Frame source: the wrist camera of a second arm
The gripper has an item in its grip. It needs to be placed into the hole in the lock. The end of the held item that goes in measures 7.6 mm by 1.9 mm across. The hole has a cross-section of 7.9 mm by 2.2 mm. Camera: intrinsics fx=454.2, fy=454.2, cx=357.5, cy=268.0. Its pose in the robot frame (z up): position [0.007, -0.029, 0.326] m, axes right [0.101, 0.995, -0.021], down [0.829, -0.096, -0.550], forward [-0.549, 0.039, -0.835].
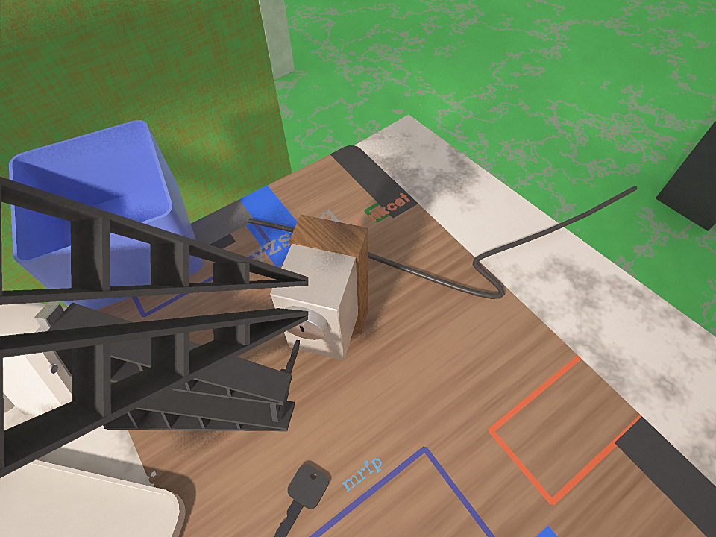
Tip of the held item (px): x=298, y=341
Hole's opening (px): x=301, y=328
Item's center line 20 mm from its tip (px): x=288, y=369
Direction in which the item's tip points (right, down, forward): [0.16, -0.66, 0.74]
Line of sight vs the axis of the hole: 68 degrees
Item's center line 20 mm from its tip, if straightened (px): x=286, y=373
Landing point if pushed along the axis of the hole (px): x=302, y=329
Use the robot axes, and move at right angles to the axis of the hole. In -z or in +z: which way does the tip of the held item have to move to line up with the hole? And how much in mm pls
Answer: 0.8 mm +z
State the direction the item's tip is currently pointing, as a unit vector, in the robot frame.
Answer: [-0.93, 0.25, -0.25]
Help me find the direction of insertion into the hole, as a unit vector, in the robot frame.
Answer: [-0.93, 0.36, 0.00]
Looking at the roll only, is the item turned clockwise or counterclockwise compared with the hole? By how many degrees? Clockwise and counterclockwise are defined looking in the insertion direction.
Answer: Unclear from this view: probably between 17 degrees clockwise and 19 degrees counterclockwise. A closer look or another angle would help.
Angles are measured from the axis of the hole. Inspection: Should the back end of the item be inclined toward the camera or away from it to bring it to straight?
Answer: The back end should be inclined 16° away from the camera.
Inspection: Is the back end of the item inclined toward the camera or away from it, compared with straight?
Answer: The back end is inclined 16° toward the camera.
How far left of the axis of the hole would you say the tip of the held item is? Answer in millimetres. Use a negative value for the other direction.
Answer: -0.4
